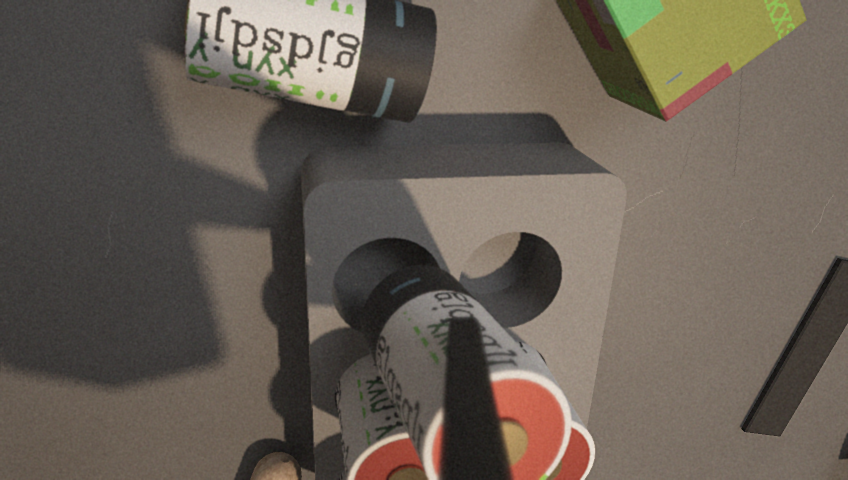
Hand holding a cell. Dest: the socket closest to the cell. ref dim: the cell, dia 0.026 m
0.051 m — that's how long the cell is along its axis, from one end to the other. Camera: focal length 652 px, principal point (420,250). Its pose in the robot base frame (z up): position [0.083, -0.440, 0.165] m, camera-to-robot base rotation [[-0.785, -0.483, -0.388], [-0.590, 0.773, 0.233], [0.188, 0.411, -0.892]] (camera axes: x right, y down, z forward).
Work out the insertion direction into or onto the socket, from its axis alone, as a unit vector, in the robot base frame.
[0.00, 0.00, -1.00]
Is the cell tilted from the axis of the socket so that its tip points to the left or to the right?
Left
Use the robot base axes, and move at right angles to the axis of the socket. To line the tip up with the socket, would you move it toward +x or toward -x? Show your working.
Move to the right ≈ -4.0 mm, along [-0.61, -0.79, 0.00]
Move away from the viewer ≈ -4.7 mm, along [-0.79, 0.61, 0.00]
x: -4.0 × -0.61 + -4.7 × -0.79 = 6.2 mm
Answer: +x
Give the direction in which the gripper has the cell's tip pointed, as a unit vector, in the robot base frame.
[0.02, 0.13, -0.99]
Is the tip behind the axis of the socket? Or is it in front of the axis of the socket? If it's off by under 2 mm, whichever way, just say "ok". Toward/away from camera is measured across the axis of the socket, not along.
Behind
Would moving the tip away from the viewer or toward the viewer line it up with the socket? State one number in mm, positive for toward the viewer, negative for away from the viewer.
4.7
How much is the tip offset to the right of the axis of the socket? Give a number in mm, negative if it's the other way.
4.0
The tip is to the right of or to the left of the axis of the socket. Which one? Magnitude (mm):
4.0 mm right
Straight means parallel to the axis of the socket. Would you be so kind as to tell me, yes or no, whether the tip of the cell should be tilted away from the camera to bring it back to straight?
No
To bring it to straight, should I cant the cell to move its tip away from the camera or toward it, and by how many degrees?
Tip toward the camera, 4°
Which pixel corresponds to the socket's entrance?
(388,288)
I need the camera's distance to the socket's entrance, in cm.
15.7 cm
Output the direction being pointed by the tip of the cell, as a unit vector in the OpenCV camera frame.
[-0.28, -0.32, 0.91]
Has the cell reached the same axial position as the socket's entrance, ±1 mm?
No
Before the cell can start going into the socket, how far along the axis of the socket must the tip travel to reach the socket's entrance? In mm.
8.5 mm
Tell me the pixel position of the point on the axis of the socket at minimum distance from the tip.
(393,306)
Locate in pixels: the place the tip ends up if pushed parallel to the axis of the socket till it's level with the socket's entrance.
(409,299)
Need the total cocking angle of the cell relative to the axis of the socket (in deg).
8
